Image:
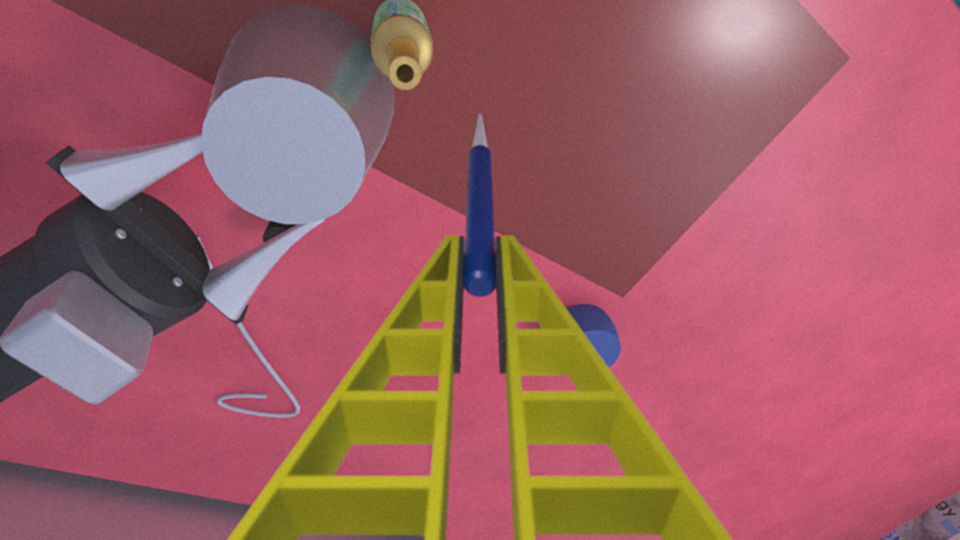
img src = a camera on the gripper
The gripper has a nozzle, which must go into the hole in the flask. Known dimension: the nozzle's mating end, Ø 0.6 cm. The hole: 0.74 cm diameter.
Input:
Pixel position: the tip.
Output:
(479, 114)

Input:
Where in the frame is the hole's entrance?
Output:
(405, 73)

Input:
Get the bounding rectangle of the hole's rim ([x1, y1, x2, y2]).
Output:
[396, 64, 414, 82]

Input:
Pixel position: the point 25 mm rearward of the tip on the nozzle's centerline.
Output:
(479, 139)

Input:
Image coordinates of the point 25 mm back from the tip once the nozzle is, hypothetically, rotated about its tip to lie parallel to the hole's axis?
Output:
(490, 137)

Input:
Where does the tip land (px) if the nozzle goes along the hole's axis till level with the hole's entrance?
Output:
(473, 100)

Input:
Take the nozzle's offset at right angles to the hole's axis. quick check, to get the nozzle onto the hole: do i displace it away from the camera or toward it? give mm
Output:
toward the camera, 18.8 mm

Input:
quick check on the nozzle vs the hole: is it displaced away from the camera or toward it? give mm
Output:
away from the camera, 18.8 mm

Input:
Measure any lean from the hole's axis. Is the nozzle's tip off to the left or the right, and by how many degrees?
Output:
The right, 8.6°

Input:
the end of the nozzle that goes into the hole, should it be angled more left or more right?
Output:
left

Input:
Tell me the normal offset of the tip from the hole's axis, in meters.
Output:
0.0306 m
